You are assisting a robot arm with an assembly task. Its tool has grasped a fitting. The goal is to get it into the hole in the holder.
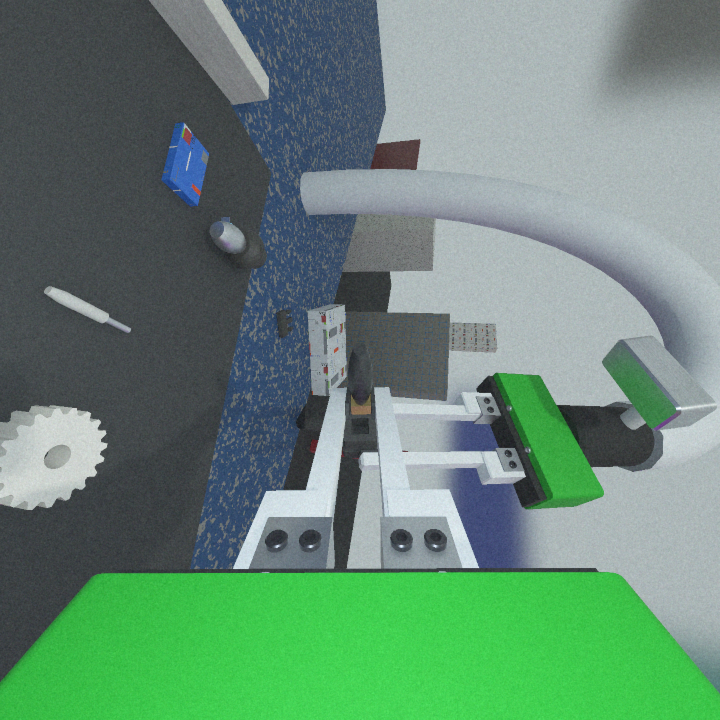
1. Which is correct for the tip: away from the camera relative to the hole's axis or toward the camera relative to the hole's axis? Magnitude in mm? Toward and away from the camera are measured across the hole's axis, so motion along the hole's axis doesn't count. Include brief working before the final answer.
Tip at (360, 410), hole at (359, 426)
Gap along the axis ≈ 21.8 mm
Pushed straight in, it lands at (361, 427)
Its miss has a component of 1.7 px toward the camera
Scale that way ≈ 1.38 px/mm
Offset = 1.7 / 1.38 = 1.2 mm
Answer: Toward, 1.2 mm
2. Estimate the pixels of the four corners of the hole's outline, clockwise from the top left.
(351, 418), (368, 418), (368, 434), (350, 434)
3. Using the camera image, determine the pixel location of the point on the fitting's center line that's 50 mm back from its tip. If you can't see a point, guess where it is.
(360, 357)
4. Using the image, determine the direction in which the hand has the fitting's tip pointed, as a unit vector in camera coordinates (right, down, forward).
[0.01, 0.63, 0.77]
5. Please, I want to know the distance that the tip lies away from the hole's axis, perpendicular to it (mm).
1.6 mm
